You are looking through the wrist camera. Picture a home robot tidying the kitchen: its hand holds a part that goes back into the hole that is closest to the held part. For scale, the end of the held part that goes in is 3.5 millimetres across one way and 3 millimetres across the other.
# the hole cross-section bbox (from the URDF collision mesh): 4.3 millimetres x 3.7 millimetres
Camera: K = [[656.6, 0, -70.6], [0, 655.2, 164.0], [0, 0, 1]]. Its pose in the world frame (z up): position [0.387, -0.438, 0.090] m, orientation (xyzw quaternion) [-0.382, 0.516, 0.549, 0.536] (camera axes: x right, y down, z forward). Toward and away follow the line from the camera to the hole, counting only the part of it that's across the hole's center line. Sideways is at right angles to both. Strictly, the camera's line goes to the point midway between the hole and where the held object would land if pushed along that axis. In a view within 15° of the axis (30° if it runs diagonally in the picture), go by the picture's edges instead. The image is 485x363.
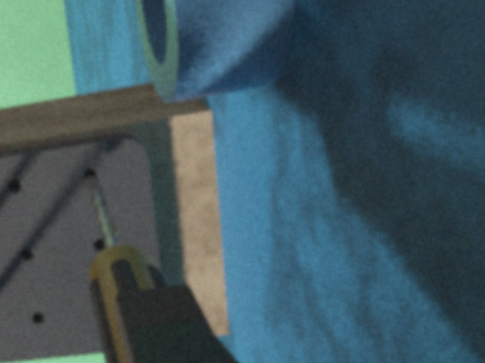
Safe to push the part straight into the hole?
Yes. It's lined up and straight, so guide it straight in.
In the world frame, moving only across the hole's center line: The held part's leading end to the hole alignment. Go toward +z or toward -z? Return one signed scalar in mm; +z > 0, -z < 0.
0
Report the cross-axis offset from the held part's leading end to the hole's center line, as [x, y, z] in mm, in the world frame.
[-0.1, 0.0, -0.2]
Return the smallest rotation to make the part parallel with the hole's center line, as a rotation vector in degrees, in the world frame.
[0, 0, 0]
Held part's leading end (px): [92, 180]
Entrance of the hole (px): [90, 175]
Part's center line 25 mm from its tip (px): [104, 218]
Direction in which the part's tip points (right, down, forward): [0.12, -0.34, 0.93]
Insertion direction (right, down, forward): [0.12, -0.33, 0.94]
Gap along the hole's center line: 5 mm
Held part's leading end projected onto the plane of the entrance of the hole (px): [90, 175]
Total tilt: 0°
